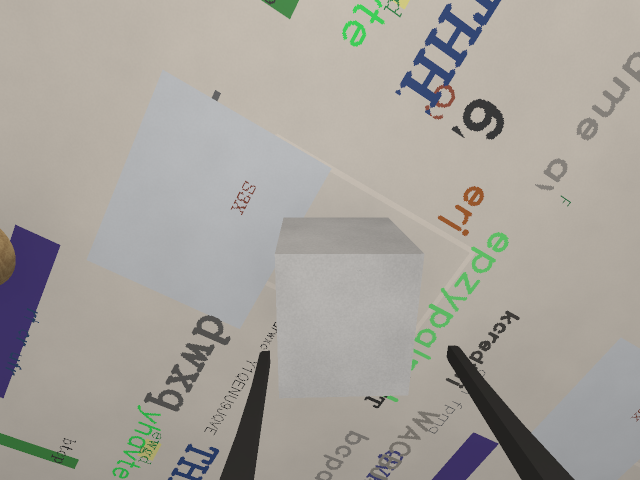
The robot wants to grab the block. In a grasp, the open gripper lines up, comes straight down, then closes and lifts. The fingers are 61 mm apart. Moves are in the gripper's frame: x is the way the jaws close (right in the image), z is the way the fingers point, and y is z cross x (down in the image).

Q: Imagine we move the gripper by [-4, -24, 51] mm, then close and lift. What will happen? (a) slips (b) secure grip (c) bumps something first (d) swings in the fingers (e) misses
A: b

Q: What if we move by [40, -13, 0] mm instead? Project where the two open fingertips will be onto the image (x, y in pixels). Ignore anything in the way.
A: [389, 320] and [567, 316]

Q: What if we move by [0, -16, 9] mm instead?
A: [270, 300] and [442, 296]
